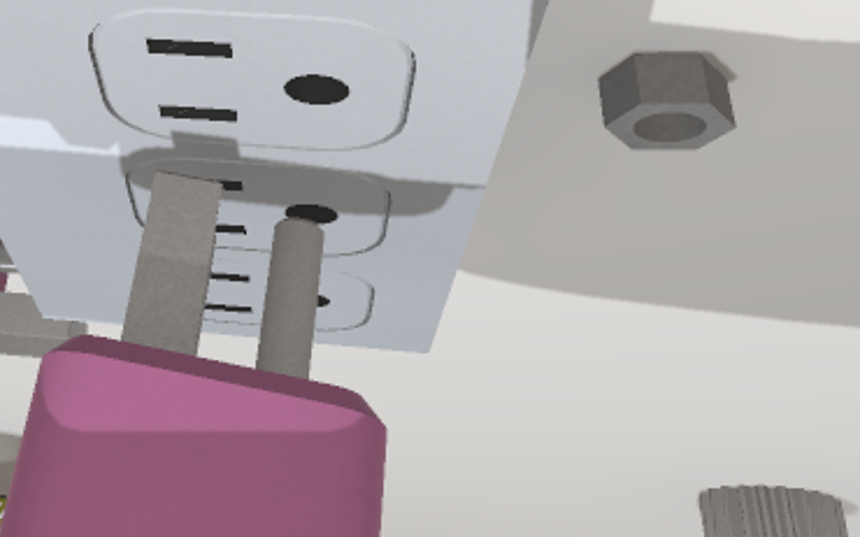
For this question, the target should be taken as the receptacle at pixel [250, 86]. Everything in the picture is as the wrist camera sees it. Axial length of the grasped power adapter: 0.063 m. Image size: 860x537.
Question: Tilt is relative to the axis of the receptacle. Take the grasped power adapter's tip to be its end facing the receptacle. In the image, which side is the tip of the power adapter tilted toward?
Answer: Right
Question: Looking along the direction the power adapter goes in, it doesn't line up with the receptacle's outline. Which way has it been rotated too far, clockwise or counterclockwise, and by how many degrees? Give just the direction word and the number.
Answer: clockwise 5
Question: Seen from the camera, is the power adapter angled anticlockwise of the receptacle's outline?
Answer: No
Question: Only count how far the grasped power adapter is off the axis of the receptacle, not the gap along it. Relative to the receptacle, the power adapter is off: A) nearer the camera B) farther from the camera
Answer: B
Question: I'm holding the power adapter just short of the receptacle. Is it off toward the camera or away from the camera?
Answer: It's off away from the camera.
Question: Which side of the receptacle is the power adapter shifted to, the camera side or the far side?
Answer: The far side, 15.2 mm.
